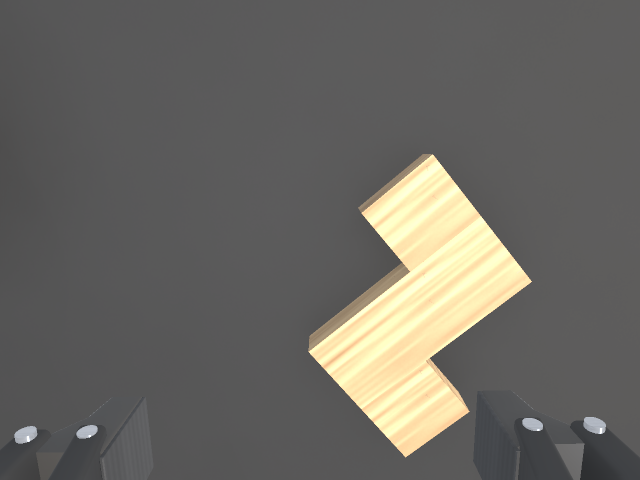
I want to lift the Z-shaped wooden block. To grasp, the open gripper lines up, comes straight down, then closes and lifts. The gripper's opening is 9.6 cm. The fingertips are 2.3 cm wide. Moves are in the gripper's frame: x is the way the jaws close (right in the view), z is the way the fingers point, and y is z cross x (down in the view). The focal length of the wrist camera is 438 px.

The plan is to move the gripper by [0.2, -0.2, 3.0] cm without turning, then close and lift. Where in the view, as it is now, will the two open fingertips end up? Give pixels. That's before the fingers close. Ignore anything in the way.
[185, 374] and [450, 370]

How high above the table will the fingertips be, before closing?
0.8 cm

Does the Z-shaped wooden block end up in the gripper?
No.
